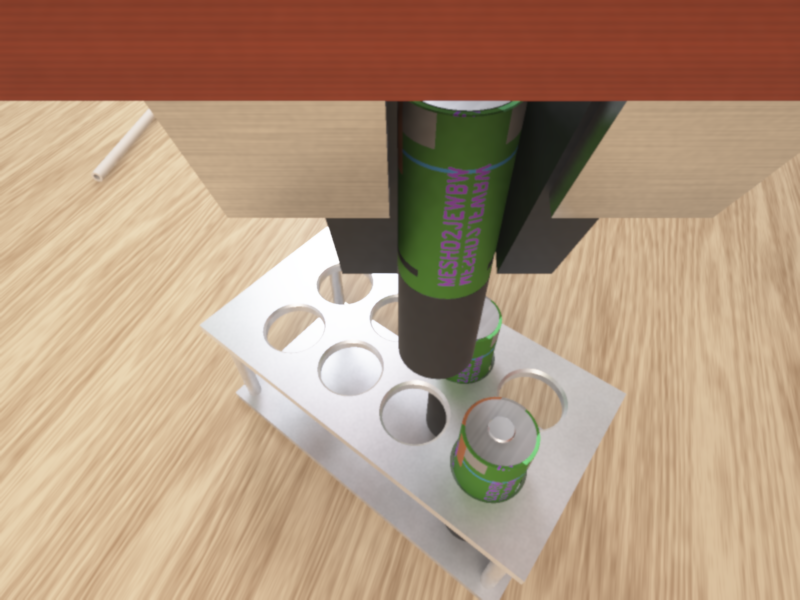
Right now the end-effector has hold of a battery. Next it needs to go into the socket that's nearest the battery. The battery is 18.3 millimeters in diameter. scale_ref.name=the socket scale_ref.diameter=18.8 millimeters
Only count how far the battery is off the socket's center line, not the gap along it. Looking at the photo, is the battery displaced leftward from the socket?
No
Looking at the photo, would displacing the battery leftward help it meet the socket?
Yes
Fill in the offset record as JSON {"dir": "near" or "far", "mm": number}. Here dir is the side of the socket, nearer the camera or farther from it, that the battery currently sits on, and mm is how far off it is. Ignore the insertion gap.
{"dir": "far", "mm": 3.1}
